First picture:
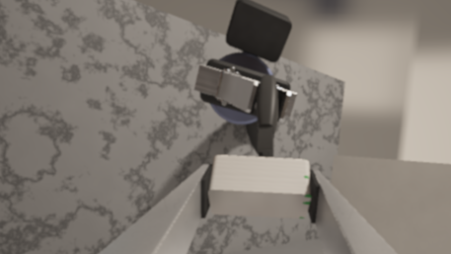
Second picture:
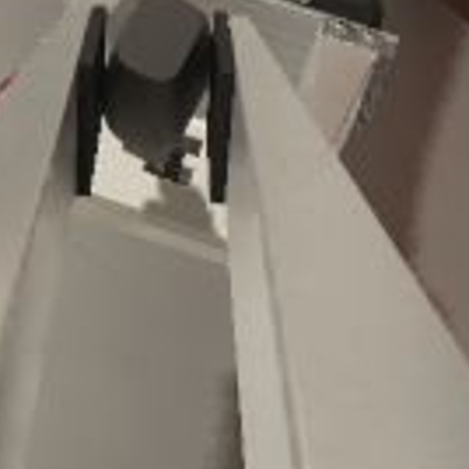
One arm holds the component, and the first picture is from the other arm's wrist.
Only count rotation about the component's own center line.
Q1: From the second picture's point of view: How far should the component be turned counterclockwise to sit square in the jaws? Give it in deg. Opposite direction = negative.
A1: 22.9
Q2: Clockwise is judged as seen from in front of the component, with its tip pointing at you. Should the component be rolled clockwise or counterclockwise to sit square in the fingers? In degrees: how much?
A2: clockwise, 22.9 deg
